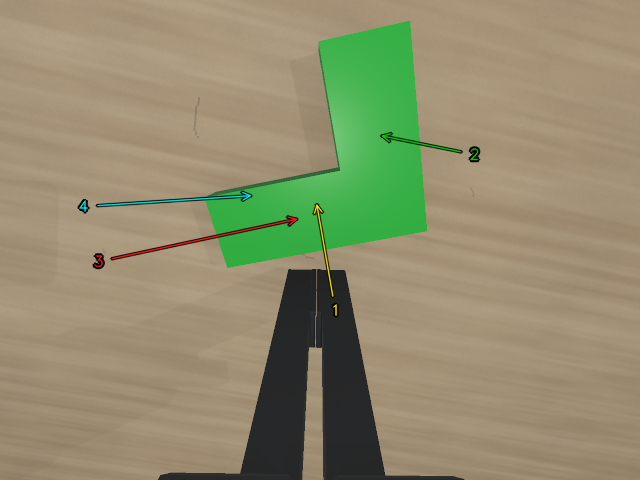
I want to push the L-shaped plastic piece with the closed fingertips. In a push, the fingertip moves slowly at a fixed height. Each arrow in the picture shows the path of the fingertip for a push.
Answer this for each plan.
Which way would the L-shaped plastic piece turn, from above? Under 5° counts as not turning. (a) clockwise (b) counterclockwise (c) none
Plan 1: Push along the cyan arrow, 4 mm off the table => c
